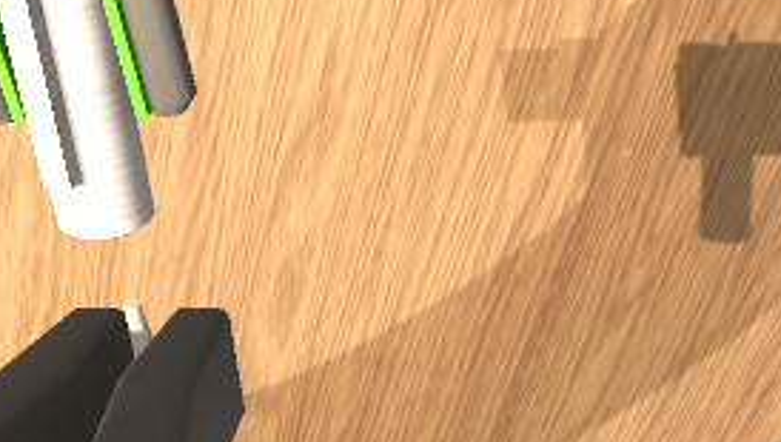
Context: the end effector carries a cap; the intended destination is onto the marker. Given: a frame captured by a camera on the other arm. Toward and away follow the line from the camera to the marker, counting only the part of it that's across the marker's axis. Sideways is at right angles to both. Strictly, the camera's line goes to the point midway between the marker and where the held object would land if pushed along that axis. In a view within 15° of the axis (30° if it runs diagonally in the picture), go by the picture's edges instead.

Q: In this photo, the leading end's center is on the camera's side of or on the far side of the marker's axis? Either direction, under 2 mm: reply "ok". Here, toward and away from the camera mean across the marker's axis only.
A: camera's side
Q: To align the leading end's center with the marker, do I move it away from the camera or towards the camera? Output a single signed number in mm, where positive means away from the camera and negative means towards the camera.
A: 12.7
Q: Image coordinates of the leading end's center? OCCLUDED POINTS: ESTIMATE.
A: (107, 217)
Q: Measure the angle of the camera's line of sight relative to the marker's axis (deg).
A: 59
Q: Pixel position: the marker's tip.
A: (132, 304)
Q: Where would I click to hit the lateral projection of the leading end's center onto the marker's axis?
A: (95, 176)
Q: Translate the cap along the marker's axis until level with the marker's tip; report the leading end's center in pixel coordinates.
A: (145, 350)
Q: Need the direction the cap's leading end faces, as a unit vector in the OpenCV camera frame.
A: [-0.06, 0.83, 0.56]
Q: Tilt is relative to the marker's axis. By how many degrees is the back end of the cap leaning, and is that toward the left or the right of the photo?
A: 3°, toward the right.
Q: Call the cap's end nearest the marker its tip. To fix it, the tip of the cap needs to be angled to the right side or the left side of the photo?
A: It needs to be angled to the right side.
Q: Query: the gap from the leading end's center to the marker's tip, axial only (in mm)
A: 21.2
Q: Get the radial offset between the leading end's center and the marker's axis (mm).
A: 12.7
